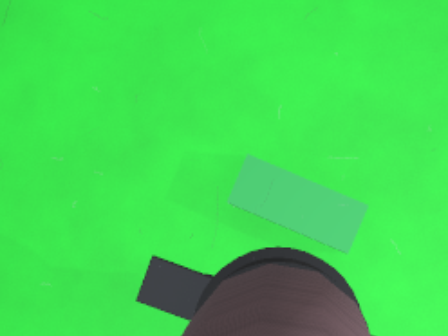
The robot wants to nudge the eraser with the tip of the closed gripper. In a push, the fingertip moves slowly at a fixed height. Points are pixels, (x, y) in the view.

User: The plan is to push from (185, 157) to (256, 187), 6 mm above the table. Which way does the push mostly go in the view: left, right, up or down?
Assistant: right

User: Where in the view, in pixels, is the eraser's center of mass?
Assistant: (297, 204)

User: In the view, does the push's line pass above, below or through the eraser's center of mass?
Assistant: Through it

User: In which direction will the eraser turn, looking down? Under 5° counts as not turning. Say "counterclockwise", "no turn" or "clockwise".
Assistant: no turn
